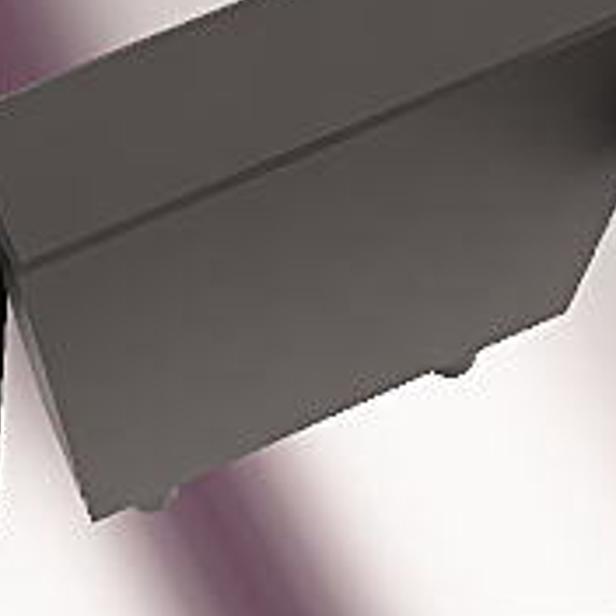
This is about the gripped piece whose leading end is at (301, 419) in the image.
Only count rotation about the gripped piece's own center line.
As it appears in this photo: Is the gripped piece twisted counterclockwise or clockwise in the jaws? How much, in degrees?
counterclockwise, 20.7°
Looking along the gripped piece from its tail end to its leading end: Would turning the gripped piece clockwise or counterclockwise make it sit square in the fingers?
clockwise
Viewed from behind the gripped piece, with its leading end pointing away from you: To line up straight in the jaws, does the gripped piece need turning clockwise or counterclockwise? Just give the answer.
clockwise
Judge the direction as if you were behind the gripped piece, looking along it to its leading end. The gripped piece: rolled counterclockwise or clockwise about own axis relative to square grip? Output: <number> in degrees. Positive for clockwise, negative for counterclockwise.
-20.7
